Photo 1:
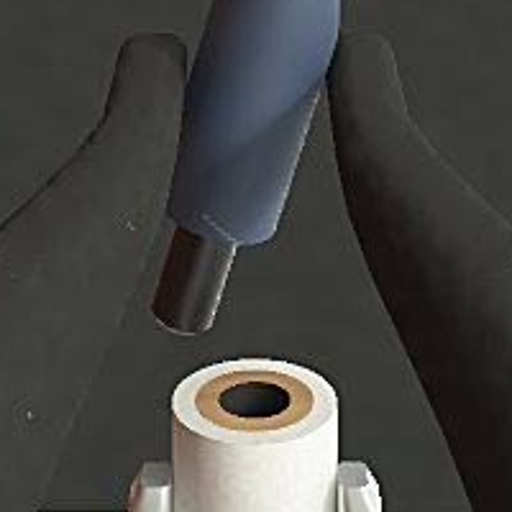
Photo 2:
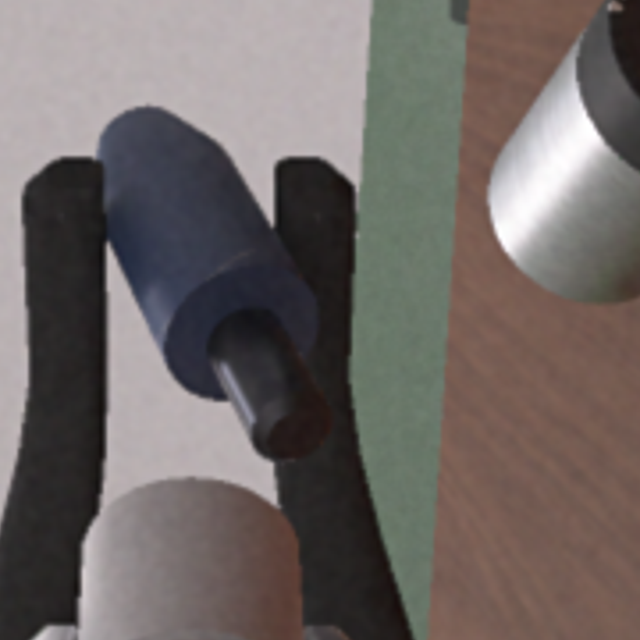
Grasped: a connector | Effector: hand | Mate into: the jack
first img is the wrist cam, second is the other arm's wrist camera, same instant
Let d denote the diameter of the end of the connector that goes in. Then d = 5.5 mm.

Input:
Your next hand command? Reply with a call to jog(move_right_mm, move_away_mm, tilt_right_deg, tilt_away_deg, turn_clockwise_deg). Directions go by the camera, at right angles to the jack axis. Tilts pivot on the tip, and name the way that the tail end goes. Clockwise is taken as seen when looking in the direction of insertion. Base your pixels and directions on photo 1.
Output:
jog(6.4, -7.4, -17, 5, 0)

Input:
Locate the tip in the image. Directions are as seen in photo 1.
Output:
[178, 322]

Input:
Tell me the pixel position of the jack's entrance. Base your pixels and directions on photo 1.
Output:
[254, 400]

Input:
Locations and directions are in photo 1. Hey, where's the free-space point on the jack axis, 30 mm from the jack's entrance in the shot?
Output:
[254, 44]

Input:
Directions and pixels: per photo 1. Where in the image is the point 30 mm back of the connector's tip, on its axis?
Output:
[279, 6]

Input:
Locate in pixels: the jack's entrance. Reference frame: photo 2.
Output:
[191, 556]

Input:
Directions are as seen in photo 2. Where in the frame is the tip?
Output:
[296, 435]

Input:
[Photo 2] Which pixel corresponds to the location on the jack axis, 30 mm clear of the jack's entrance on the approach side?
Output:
[191, 256]

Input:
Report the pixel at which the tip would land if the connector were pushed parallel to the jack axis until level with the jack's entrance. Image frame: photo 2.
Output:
[298, 471]

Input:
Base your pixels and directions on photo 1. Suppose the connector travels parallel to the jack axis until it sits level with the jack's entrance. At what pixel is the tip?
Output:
[179, 356]

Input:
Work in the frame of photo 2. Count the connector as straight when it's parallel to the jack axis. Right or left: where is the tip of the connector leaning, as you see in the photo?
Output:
right

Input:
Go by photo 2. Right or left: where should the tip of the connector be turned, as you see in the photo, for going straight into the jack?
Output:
left
